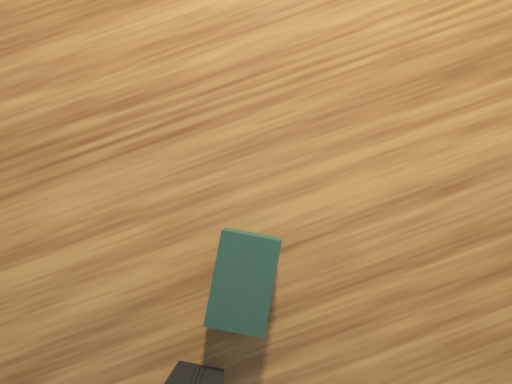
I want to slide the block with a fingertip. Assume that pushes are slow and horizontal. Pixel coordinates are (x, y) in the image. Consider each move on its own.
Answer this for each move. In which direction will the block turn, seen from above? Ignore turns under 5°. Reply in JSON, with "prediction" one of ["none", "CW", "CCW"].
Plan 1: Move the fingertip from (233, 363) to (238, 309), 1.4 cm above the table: {"prediction": "none"}
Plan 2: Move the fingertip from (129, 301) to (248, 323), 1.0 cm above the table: {"prediction": "CCW"}
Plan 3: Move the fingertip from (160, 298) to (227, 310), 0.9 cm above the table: {"prediction": "CCW"}
